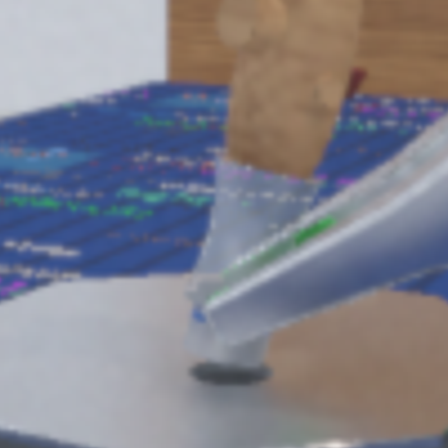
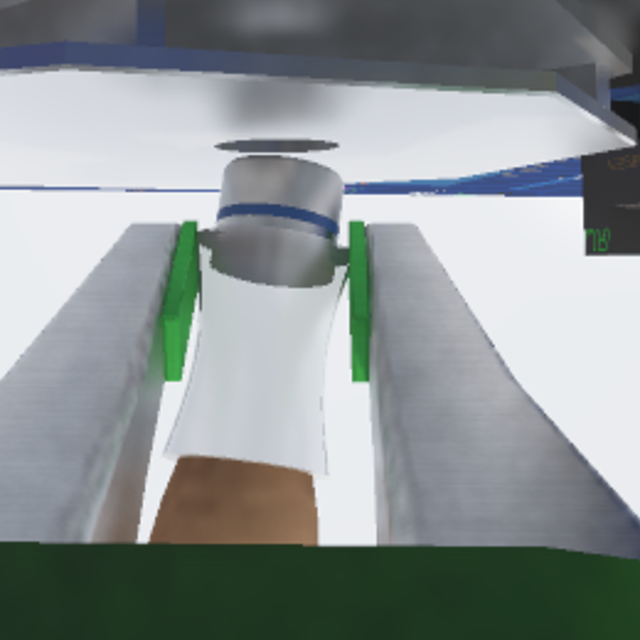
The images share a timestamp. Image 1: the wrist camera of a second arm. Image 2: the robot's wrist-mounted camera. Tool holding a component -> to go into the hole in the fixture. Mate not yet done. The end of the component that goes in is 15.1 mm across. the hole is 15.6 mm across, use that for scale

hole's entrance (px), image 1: (231, 371)
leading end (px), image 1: (223, 355)
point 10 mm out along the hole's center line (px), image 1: (231, 319)
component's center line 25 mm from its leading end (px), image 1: (255, 224)
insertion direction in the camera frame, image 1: [-0.01, 0.98, 0.22]
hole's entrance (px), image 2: (277, 146)
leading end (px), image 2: (284, 174)
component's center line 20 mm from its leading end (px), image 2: (263, 333)
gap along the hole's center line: 3.3 mm
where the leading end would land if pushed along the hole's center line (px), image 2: (284, 147)
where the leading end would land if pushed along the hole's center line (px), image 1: (223, 373)
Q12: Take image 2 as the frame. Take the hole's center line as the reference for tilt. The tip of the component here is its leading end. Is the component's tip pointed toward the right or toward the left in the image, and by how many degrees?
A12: Toward the right, 7.7°
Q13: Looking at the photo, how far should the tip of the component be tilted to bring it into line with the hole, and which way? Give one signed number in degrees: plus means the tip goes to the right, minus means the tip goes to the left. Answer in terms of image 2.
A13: -7.7°
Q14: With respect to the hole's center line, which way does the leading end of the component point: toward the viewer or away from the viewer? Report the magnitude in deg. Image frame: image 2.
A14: away, 12.1 degrees
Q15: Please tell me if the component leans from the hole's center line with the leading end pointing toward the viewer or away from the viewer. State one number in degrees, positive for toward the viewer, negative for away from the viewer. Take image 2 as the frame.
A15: -12.1
